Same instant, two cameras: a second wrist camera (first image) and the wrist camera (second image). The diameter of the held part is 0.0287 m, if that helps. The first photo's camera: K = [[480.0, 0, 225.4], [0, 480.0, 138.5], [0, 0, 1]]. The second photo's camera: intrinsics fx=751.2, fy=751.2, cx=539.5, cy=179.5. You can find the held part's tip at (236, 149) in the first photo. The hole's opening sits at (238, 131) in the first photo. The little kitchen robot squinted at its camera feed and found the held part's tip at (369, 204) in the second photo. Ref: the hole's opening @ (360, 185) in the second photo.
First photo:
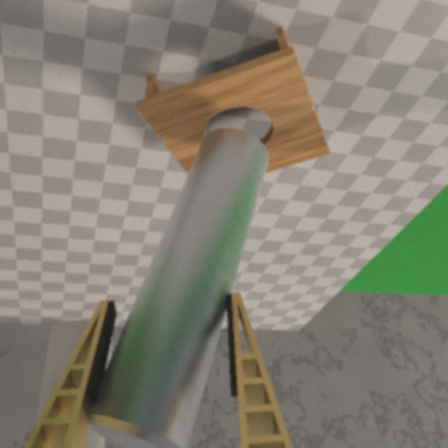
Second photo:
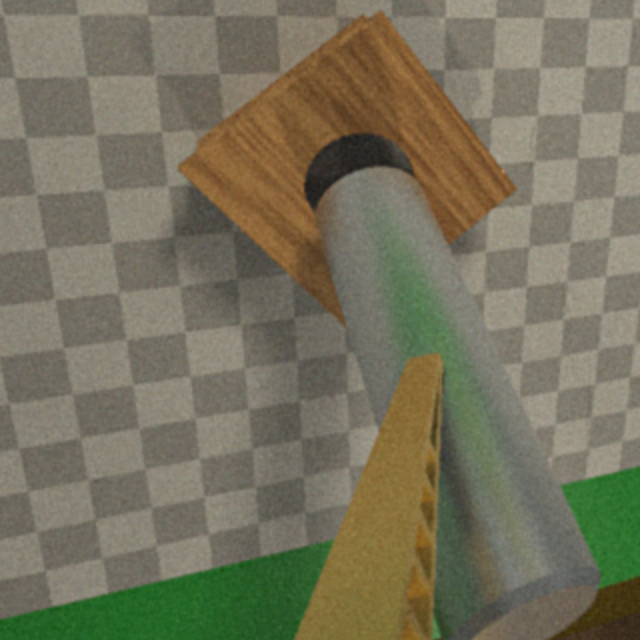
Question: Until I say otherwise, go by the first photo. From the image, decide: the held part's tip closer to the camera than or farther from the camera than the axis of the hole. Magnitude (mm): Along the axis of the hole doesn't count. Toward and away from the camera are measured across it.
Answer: Closer, 0.3 mm
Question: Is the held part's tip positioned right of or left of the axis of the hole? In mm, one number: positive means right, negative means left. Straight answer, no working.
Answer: -2.0
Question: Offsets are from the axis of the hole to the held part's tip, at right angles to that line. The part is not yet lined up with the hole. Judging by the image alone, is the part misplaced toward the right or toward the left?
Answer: Toward the left
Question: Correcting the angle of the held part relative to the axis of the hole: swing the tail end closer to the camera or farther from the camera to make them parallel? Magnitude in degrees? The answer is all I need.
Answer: Farther, 2.8 deg
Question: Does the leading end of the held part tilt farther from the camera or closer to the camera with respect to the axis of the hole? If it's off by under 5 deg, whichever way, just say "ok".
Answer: ok
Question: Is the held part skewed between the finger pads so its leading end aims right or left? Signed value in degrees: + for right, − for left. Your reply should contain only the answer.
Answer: +18.4
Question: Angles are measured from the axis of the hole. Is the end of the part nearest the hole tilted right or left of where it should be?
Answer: right
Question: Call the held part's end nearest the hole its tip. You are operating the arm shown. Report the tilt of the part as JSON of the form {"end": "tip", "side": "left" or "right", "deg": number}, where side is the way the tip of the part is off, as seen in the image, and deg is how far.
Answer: {"end": "tip", "side": "right", "deg": 20.0}
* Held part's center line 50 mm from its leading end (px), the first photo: (199, 253)
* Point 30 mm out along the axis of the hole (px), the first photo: (246, 188)
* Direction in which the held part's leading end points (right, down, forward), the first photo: [0.27, -0.71, 0.65]
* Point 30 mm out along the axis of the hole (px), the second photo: (380, 228)
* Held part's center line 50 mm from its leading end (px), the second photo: (425, 353)
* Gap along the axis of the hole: 9.8 mm
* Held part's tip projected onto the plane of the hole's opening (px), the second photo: (363, 191)
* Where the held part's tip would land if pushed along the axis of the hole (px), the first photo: (234, 132)
